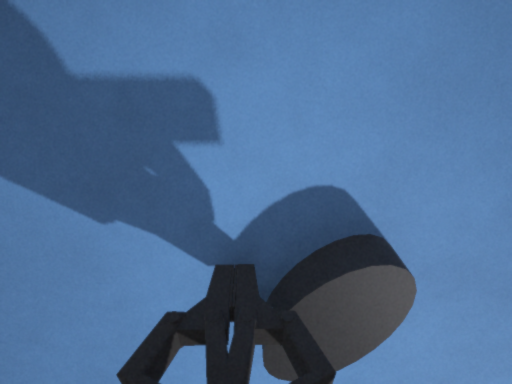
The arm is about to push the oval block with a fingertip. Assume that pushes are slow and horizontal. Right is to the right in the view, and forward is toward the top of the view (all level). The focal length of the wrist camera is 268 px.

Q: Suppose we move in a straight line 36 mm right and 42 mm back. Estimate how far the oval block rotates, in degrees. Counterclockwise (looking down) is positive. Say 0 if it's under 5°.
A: 47

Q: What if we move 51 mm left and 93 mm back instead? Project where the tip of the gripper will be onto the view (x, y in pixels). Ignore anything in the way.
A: [159, 383]

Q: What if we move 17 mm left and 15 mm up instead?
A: [193, 298]

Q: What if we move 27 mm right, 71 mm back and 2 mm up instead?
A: [284, 363]
